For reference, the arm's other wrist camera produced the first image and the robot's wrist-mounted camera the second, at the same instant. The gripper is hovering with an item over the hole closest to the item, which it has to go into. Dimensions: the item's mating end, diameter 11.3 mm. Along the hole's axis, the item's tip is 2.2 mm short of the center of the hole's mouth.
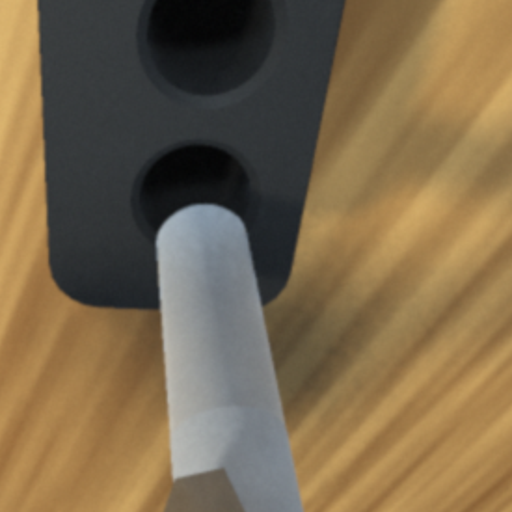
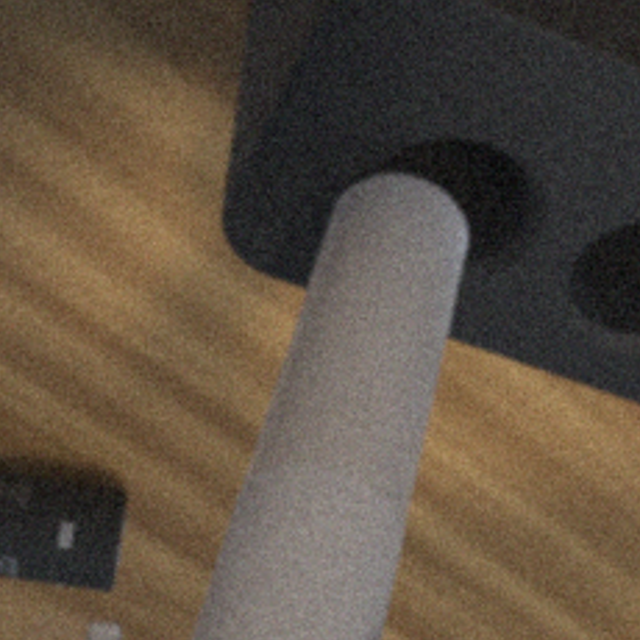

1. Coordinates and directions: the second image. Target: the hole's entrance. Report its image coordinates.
(447, 213)
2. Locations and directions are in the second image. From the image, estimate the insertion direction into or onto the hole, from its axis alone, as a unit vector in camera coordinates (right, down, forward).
[0.06, -0.72, 0.69]
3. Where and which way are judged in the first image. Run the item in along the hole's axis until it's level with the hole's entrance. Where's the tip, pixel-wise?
(199, 228)
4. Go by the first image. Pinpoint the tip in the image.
(200, 236)
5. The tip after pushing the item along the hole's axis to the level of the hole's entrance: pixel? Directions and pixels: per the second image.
(401, 205)
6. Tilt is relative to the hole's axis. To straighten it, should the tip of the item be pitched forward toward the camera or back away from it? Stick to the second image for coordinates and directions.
The tip should be pitched forward toward the camera.
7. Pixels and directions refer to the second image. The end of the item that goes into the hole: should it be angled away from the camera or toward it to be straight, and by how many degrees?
Toward the camera, 2°
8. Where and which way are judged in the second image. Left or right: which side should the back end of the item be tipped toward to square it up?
Right
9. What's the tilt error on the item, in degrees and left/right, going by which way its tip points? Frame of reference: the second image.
10° right
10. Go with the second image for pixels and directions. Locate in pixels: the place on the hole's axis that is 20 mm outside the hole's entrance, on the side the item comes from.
(453, 391)
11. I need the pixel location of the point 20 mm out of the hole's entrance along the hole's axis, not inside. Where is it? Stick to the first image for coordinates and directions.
(203, 289)
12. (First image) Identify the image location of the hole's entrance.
(195, 201)
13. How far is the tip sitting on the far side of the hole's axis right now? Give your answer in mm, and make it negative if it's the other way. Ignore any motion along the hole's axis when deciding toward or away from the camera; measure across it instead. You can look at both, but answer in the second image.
-1.0
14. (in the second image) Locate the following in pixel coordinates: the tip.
(401, 222)
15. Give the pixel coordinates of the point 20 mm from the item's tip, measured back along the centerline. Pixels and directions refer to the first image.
(216, 354)
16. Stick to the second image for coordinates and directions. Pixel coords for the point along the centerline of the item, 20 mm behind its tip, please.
(353, 397)
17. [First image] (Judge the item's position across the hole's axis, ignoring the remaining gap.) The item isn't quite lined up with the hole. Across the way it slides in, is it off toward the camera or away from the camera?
away
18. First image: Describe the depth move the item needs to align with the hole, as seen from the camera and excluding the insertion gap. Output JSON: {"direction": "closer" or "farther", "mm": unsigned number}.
{"direction": "closer", "mm": 4.0}
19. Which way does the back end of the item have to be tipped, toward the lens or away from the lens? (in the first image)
Toward the lens
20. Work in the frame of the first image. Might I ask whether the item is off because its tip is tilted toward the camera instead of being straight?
Yes
